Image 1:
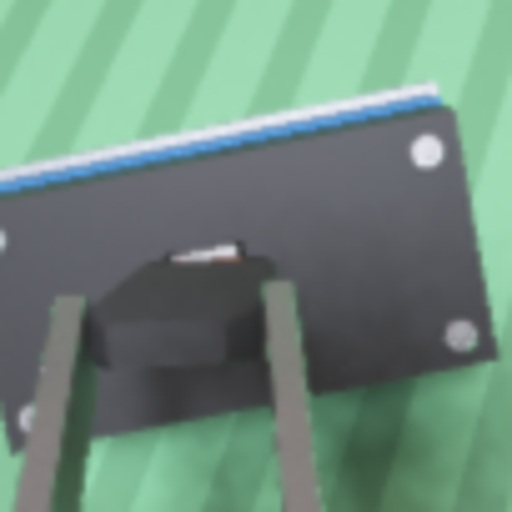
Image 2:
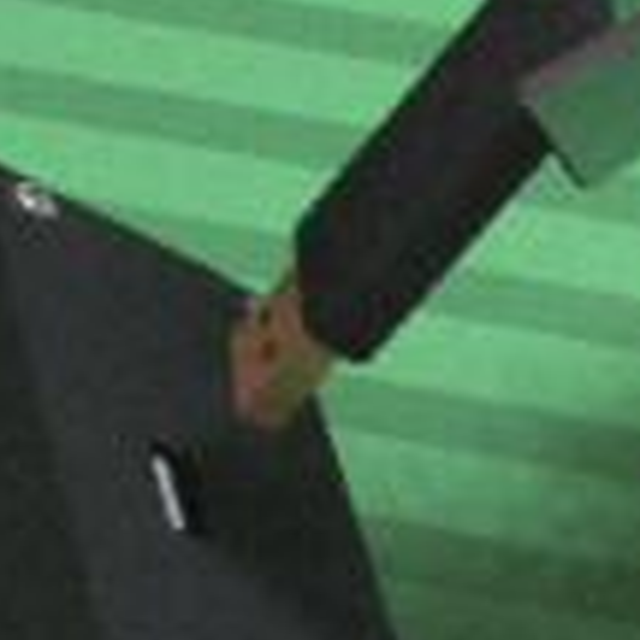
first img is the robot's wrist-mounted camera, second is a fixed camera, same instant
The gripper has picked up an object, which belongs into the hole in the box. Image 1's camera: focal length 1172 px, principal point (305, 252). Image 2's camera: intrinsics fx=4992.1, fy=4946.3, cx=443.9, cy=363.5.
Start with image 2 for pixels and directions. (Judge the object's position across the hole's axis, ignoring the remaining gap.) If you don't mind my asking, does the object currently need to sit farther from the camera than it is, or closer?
closer

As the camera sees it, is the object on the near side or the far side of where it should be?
the far side

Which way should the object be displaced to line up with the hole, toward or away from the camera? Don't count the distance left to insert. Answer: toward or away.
toward

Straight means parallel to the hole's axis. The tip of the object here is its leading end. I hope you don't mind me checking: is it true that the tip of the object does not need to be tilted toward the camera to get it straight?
No

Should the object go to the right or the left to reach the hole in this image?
The right

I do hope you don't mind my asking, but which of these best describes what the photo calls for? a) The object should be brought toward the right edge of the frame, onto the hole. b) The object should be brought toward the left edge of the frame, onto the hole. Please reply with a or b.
a

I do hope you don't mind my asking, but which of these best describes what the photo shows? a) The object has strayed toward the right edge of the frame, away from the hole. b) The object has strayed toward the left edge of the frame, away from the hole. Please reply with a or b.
b

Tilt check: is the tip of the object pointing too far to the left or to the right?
right

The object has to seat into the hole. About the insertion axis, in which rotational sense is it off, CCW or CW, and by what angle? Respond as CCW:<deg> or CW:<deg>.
CW:8
